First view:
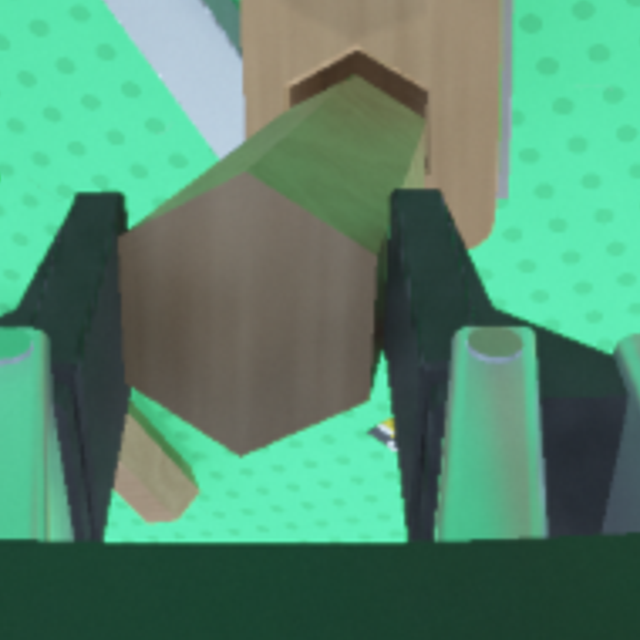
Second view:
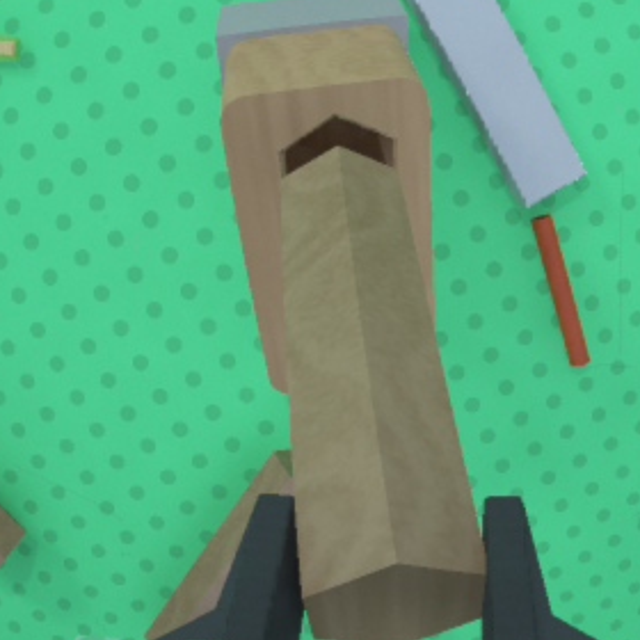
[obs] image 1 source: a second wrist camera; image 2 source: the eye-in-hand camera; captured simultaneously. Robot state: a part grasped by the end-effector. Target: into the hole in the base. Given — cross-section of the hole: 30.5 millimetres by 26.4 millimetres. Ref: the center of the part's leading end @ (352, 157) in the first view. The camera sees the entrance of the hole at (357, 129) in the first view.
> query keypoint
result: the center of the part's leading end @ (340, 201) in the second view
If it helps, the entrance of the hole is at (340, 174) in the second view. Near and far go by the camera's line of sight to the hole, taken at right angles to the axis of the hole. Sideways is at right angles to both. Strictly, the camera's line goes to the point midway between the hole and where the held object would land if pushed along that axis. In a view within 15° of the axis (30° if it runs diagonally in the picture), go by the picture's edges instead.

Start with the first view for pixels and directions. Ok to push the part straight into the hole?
No. Tilt the part's back end 6 deg farther from the camera, pivoting on its leading end. Shift the part 1.9 mm left and 0.6 mm closer to the camera. Then guide it straight in.
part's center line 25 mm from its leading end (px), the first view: (335, 183)
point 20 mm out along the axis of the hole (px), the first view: (341, 156)
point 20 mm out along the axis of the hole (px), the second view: (349, 217)
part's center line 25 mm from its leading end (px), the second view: (349, 275)
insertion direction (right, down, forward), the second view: [-0.20, -0.63, 0.75]
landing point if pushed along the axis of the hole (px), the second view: (334, 170)
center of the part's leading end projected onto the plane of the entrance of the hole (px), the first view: (364, 136)
